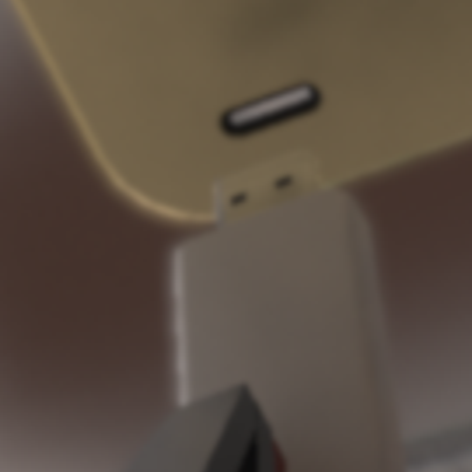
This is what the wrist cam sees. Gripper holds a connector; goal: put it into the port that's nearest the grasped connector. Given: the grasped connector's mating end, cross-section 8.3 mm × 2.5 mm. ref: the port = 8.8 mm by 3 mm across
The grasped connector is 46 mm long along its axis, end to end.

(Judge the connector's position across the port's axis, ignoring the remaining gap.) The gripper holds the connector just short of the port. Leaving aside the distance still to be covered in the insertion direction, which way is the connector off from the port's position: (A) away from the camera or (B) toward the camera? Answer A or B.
B

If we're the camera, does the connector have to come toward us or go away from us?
away from us

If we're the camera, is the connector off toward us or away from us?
toward us

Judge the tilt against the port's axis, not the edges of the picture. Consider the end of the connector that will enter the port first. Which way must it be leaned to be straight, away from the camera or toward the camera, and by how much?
Away from the camera, 11°

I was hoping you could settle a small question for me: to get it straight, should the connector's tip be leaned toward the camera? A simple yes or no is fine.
No

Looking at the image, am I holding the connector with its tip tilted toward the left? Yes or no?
Yes

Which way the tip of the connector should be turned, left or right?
It should be turned to the right.

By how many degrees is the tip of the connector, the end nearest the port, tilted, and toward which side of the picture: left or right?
4° to the left
